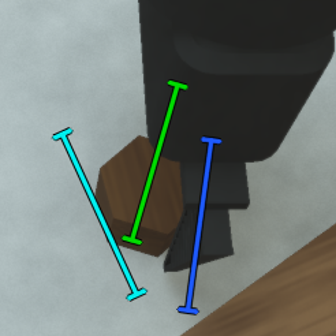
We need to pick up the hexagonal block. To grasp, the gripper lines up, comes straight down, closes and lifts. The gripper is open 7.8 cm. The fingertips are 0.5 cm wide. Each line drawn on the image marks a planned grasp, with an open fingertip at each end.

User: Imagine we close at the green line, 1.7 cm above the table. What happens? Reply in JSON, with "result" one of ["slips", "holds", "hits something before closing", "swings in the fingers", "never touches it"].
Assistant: {"result": "holds"}
